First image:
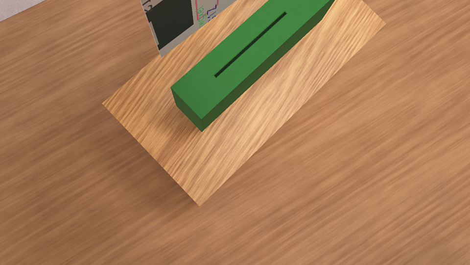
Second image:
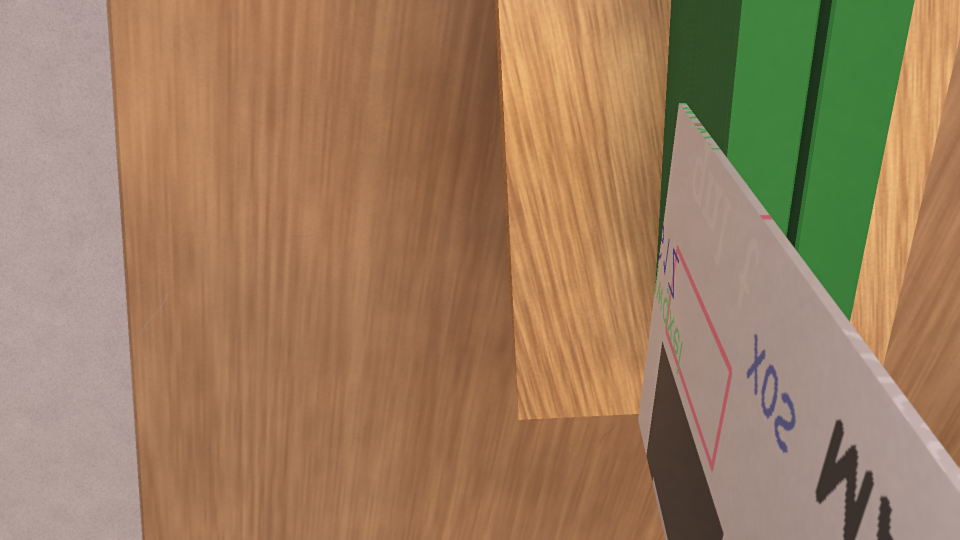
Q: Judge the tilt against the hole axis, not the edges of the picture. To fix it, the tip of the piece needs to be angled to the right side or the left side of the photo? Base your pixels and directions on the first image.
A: It needs to be angled to the left side.

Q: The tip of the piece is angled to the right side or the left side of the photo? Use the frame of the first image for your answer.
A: It is angled to the right side.

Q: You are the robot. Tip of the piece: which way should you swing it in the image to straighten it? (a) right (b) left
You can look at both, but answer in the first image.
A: b

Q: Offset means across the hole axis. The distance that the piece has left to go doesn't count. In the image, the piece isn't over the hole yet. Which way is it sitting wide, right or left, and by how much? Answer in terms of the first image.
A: Left, 27 mm

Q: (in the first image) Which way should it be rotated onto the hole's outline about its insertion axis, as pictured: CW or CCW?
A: CCW

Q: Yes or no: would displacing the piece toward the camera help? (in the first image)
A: Yes
